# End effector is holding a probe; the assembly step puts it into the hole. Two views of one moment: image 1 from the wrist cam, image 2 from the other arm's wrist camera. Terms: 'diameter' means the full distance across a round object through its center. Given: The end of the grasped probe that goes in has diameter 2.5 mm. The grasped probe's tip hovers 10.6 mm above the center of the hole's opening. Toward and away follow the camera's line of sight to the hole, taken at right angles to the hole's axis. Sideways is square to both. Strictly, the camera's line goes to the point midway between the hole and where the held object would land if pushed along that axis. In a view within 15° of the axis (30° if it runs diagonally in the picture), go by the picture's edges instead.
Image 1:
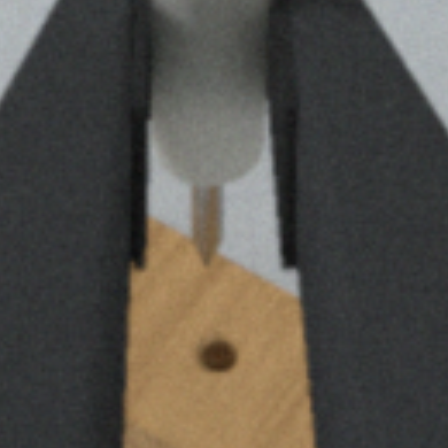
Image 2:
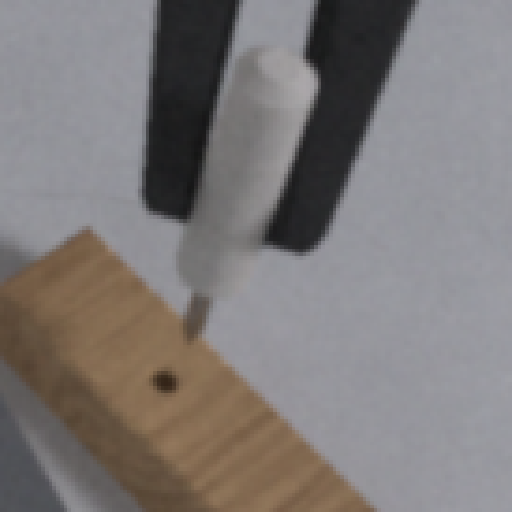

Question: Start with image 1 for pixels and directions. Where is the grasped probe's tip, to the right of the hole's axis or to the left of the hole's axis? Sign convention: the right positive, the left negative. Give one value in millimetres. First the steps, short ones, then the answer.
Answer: Leading end at (206, 264), hole at (219, 353)
Gap along the axis ≈ 10.6 mm
Pushed straight in, it lands at (213, 339)
Its miss has a component of 5.0 px to the left
Scale that way ≈ 12.73 px/mm
Offset = 5.0 / 12.73 = 0.4 mm
=> -0.4
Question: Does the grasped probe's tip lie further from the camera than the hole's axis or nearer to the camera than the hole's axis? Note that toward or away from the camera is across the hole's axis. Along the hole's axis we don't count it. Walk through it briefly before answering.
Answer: Image 1: leading end at (206, 264), hole at (219, 353)
Image 2: leading end at (187, 343), hole at (164, 379)
Let g be the gap along the axis, d the offset away from image 1's camera, and s the offset to the right in image 1
s ≈ -0.4 mm
In image 1 it looks 6.6 mm out along the axis: 0.52 g + 0.85 d = 6.6
In image 2 it looks 4.9 mm out along the axis: 0.55 g - 0.81 d - 0.2 s = 4.9
Solving: g = 10.6 mm, d = 1.3 mm
=> further
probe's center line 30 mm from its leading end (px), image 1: (209, 17)
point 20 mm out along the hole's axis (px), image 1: (207, 207)
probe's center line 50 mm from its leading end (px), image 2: (273, 81)
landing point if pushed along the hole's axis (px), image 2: (166, 389)
